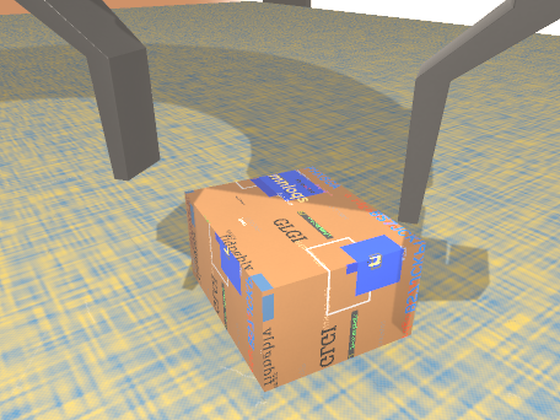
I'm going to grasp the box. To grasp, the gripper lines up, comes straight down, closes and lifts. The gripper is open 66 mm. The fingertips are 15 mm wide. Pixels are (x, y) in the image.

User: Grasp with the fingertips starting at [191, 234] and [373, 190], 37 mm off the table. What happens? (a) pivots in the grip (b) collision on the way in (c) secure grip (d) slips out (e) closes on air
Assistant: e
